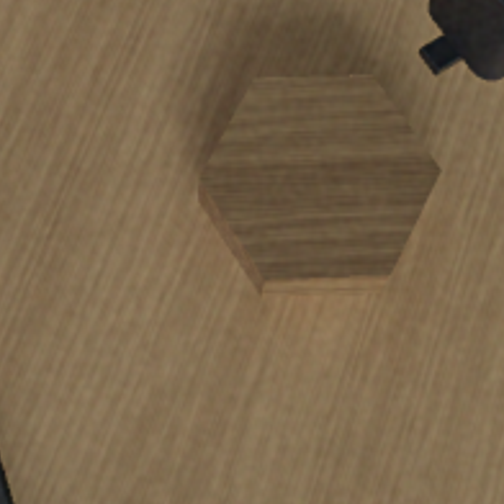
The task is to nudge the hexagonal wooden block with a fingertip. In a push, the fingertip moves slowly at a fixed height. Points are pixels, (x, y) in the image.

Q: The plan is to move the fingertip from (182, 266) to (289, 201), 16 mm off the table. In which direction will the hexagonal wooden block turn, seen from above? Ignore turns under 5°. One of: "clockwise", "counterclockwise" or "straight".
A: straight
